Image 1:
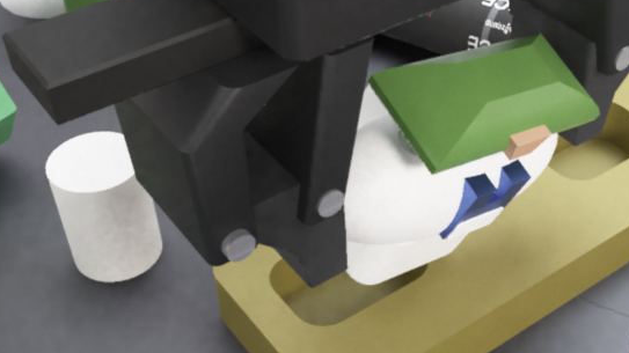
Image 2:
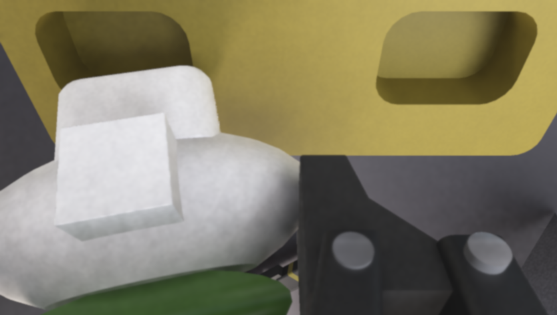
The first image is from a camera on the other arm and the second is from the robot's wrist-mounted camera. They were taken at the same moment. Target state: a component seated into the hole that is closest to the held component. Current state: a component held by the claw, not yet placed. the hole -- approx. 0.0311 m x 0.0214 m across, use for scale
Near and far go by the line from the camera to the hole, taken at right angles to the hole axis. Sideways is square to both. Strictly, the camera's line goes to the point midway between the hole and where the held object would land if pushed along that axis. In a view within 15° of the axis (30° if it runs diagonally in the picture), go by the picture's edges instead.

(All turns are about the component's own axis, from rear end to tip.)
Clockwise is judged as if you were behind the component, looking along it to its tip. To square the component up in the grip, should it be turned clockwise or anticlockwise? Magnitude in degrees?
2.4 degrees anticlockwise
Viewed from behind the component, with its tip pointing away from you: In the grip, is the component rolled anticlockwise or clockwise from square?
clockwise
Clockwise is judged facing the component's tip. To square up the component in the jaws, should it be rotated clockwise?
yes
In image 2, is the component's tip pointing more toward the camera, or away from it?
away
